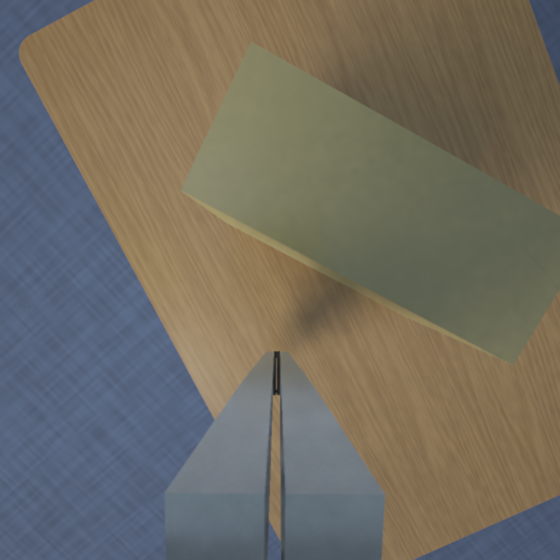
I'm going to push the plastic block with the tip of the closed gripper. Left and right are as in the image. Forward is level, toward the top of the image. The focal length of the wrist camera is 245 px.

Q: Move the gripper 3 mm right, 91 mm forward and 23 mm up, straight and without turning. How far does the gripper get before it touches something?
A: About 42 mm

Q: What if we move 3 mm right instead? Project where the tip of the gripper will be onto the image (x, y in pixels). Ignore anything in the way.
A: (282, 364)

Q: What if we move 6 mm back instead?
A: (275, 375)

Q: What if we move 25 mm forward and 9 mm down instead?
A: (276, 309)
